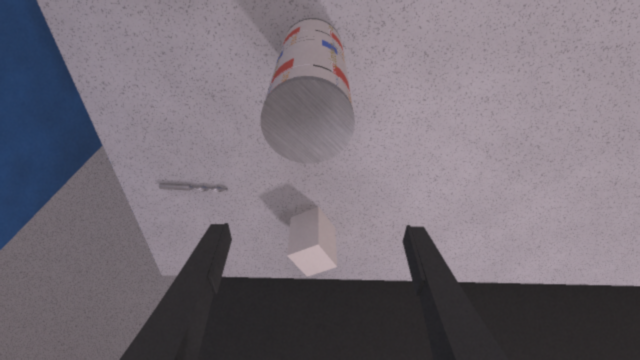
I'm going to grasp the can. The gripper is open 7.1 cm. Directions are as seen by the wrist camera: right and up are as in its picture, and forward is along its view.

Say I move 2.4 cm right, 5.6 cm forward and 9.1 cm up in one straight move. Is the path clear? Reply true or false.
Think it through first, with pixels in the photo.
Path of the gripper's tip: (317, 232) to (359, 60)
Height above the table: 20.5 cm to 10.4 cm
After 7.9 cm, a finger hits the can at (282, 105).
Answer: false
